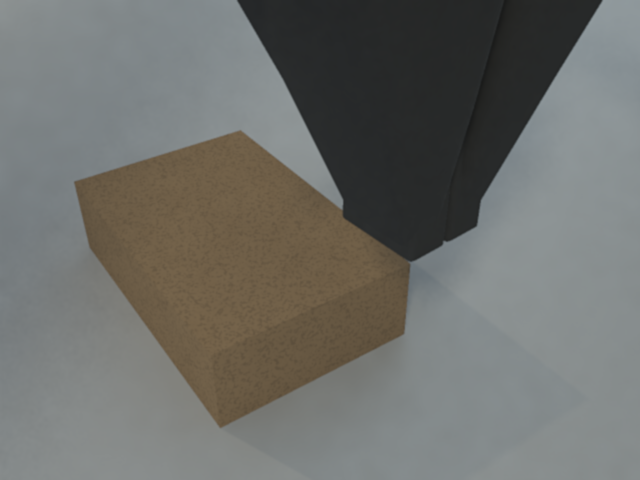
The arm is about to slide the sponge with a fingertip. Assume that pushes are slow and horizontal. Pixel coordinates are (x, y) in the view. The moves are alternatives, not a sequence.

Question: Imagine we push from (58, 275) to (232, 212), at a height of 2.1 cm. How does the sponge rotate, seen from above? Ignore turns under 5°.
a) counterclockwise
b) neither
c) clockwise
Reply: c

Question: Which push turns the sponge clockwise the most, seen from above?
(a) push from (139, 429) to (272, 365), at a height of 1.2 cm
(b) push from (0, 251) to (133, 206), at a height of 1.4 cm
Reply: (b)

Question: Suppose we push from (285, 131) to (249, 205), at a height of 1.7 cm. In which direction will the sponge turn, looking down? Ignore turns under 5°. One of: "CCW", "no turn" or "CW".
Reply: CCW

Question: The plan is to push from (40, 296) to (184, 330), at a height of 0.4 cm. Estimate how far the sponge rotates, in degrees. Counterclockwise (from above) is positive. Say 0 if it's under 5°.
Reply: 9

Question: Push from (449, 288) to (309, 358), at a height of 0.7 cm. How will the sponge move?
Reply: It slides, and turns clockwise by about 35° (seen from above).
